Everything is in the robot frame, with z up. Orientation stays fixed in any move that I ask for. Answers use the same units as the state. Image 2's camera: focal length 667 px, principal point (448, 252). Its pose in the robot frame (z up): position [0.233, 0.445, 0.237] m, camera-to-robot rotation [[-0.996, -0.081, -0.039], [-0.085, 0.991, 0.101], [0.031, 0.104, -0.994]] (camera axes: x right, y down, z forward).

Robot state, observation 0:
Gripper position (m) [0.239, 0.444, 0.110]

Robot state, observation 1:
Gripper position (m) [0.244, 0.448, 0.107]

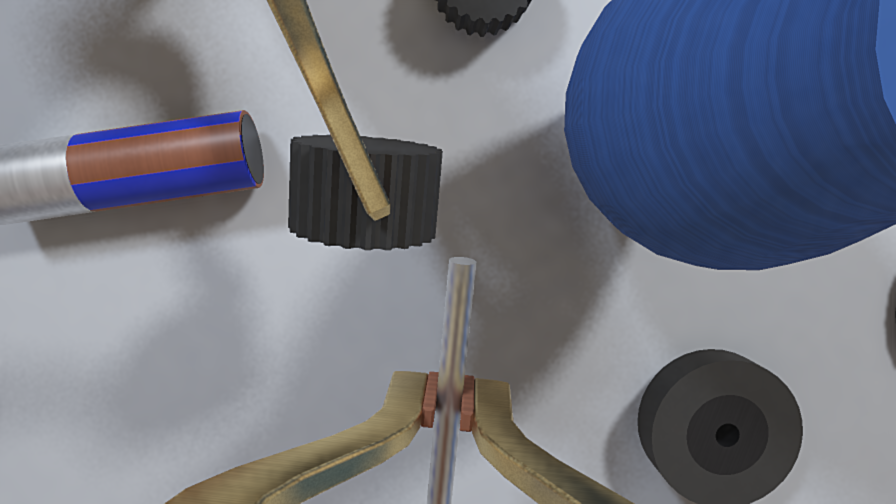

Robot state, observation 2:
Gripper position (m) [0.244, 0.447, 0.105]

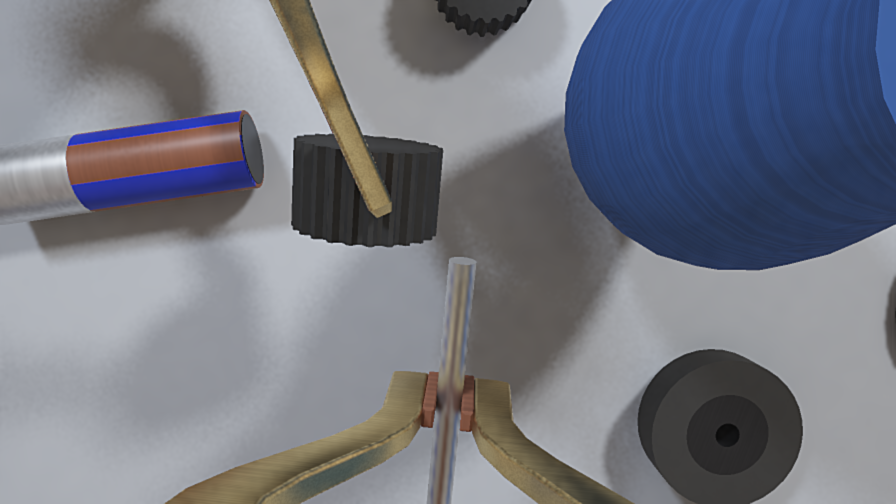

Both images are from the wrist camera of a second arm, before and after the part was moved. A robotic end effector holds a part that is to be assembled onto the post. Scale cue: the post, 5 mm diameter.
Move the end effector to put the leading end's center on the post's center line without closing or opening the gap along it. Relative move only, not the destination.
[-0.019, 0.002, 0.012]
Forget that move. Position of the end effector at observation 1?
[0.244, 0.448, 0.107]
